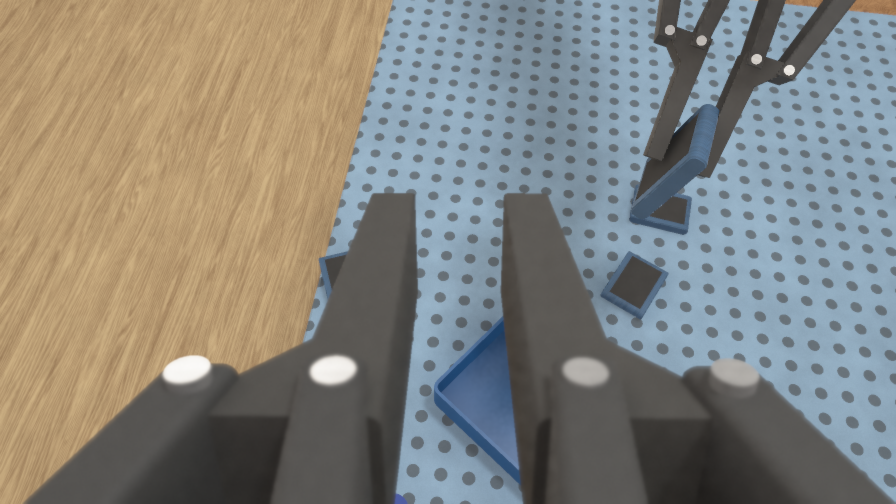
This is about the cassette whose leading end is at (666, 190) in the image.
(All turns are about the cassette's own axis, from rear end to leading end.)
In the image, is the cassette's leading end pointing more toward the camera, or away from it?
Toward
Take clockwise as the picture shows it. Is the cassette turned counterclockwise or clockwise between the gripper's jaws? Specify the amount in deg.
Clockwise, 15°
